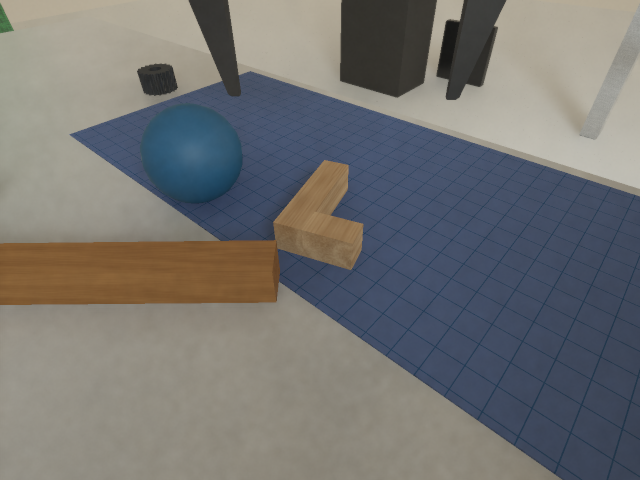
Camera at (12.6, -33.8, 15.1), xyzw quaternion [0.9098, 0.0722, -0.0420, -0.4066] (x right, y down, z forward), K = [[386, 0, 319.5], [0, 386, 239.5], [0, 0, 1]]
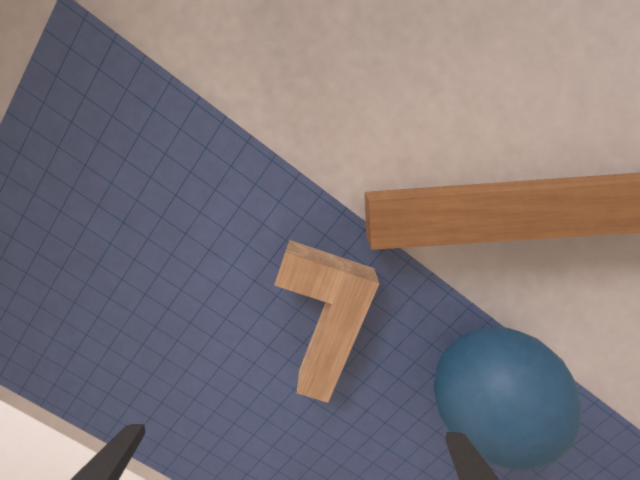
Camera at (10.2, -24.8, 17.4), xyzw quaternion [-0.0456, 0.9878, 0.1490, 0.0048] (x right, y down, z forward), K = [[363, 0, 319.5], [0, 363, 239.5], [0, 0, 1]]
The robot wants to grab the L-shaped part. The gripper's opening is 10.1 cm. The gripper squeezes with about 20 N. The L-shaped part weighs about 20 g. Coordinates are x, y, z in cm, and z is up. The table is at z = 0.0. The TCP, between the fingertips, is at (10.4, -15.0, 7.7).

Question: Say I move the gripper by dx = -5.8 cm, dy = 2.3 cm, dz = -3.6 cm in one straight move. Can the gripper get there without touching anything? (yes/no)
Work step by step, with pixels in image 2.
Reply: Path of the gripper's tip: (294, 432) to (426, 419)
Height above the table: 7.7 cm to 4.1 cm
After 3.7 cm, a finger hits the ball at (510, 432).
Answer: no

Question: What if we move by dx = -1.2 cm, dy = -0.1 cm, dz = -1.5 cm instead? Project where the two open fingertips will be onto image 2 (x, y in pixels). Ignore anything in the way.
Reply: (194, 397) and (466, 403)

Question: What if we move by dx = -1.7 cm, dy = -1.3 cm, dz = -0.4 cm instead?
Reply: (199, 393) and (502, 400)

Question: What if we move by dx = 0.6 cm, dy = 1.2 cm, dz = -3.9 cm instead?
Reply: (174, 379) and (400, 385)
